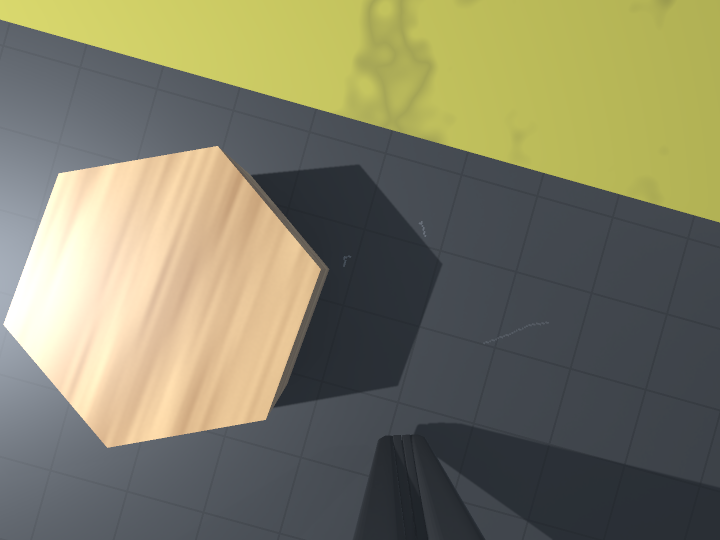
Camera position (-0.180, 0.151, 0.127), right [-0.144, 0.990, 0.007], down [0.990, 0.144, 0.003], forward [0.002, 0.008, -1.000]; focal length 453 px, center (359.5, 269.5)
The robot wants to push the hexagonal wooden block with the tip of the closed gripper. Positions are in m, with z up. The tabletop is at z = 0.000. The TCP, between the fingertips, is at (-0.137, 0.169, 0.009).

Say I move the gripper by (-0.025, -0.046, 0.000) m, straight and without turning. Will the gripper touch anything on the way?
Yes.

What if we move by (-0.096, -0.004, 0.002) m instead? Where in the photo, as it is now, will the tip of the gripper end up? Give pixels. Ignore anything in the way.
(441, 69)
